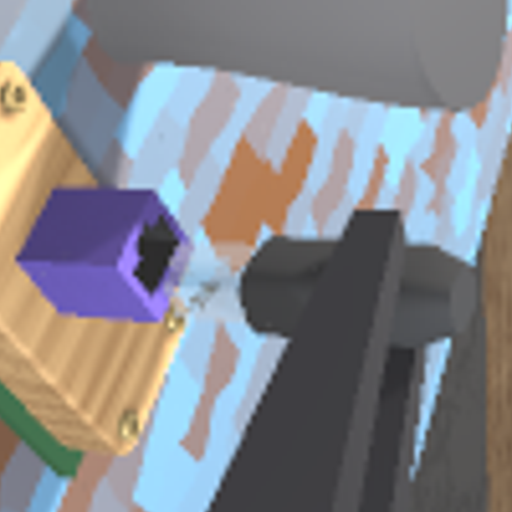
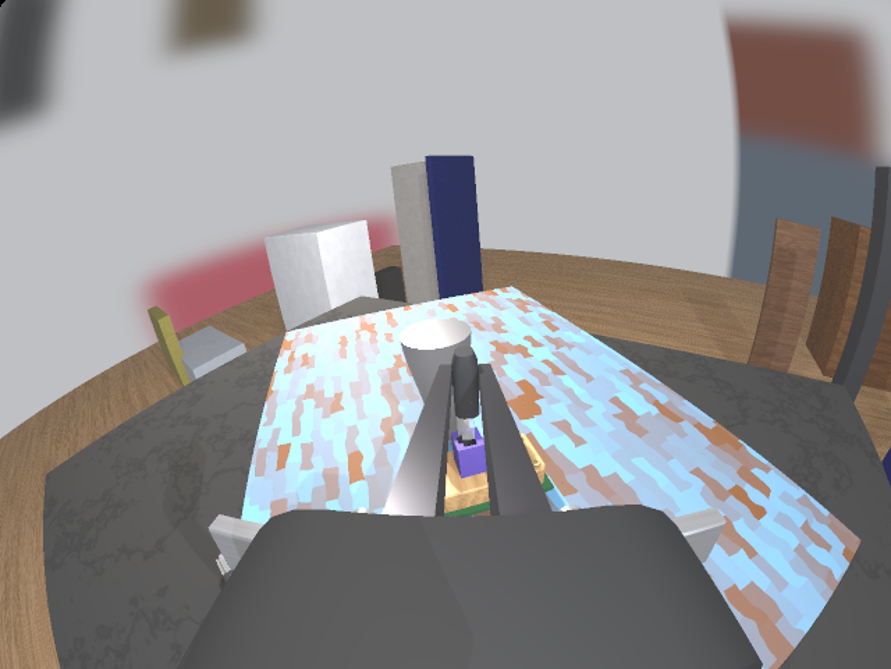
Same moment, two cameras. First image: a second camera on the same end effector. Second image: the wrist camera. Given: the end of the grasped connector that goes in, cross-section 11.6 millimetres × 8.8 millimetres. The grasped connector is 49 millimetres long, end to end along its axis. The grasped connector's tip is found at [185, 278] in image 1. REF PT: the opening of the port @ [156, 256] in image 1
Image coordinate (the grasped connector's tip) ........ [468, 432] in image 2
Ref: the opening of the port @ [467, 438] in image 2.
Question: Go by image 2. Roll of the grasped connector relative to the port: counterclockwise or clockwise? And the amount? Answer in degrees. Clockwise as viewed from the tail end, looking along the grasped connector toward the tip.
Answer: clockwise, 16°
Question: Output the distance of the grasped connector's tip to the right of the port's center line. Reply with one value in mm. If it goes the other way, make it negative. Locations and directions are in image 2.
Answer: +0.8
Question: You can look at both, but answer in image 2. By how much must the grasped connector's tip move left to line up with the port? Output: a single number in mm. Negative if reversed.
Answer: +0.8
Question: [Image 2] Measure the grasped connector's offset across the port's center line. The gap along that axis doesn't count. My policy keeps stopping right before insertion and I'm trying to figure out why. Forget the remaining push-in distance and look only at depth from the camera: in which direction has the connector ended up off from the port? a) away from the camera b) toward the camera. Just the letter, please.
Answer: b
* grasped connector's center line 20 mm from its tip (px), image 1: [291, 286]
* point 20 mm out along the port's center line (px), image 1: [256, 261]
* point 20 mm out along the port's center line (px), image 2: [464, 410]
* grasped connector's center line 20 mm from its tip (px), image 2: [466, 402]
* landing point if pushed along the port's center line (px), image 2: [469, 443]
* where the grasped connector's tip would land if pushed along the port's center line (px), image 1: [146, 276]
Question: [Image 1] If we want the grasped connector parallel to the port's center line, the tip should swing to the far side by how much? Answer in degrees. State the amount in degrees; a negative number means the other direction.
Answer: +1
